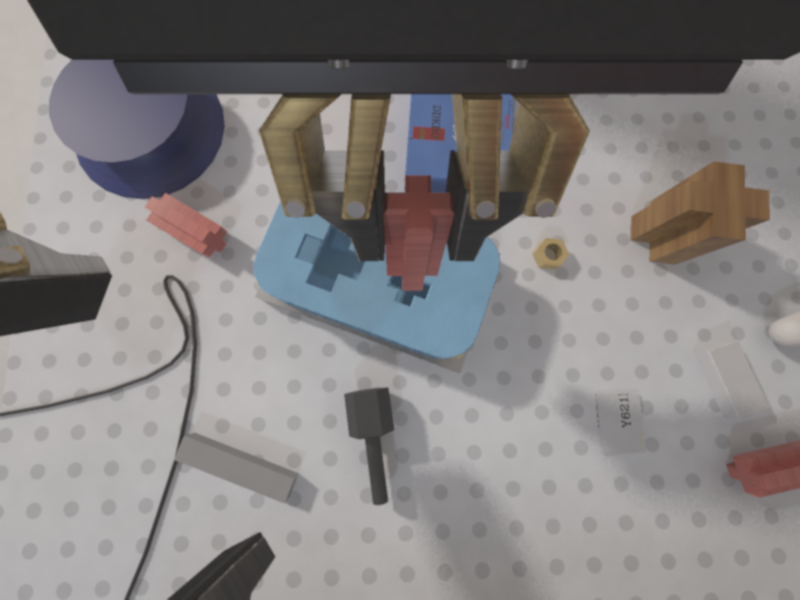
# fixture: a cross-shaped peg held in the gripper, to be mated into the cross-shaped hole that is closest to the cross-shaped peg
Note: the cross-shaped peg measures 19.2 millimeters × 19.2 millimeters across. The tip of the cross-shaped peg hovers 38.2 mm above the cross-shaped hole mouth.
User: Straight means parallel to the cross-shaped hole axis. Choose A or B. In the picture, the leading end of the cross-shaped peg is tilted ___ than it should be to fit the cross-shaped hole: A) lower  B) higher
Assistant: A
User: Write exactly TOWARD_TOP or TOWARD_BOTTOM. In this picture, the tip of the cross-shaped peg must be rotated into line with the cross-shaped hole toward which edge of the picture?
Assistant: TOWARD_TOP
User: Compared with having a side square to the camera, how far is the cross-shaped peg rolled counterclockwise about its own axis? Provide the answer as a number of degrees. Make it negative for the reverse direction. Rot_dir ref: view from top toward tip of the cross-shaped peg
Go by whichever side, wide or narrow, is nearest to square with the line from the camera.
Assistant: 6
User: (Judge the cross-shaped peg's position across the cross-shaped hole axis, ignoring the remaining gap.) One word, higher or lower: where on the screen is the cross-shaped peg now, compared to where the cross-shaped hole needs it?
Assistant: lower
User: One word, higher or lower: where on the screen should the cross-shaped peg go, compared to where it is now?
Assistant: higher
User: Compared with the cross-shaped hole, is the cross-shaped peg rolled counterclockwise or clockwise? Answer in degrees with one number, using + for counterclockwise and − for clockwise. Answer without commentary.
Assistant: 20
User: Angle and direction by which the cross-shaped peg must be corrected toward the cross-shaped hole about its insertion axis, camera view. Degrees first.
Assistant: 20° clockwise
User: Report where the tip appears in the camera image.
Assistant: [411, 268]
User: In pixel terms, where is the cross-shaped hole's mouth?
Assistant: [409, 285]
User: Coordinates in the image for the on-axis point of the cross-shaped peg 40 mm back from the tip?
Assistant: [418, 202]
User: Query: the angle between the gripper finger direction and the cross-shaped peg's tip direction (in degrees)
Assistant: 22 deg
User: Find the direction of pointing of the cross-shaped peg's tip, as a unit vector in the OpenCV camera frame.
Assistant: [0.00, 0.33, 0.94]
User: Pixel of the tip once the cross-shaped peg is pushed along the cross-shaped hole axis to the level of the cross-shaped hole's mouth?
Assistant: [408, 289]
